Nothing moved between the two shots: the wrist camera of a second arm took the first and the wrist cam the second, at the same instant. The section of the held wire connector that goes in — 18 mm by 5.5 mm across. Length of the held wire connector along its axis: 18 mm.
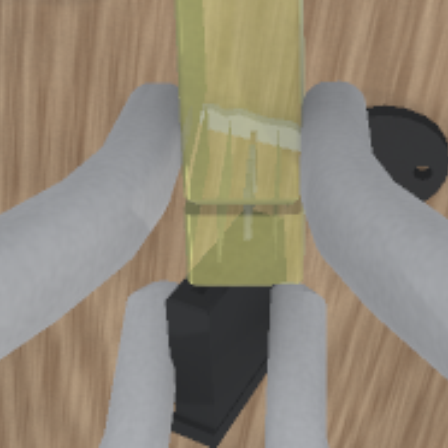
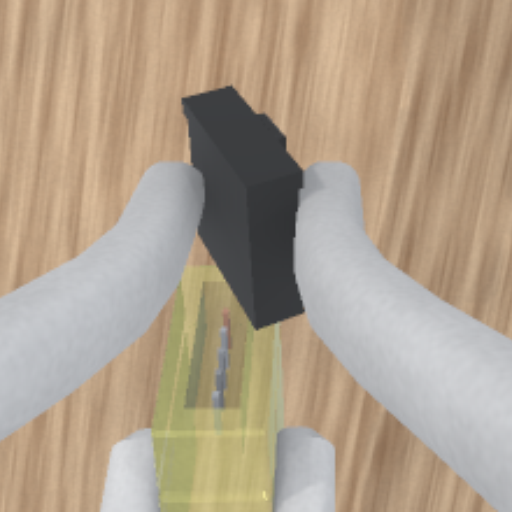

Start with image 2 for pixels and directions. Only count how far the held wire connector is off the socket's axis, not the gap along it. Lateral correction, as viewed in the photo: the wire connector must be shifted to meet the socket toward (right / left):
Left
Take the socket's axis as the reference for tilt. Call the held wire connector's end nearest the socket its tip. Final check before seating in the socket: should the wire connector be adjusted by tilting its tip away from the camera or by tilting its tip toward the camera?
It should be adjusted by tilting its tip 4° away from the camera.
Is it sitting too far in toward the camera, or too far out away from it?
Too far out away from it
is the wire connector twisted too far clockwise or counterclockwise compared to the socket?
counterclockwise
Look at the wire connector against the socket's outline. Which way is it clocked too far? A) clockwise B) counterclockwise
B
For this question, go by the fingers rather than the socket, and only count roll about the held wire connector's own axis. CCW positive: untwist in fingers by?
-26°
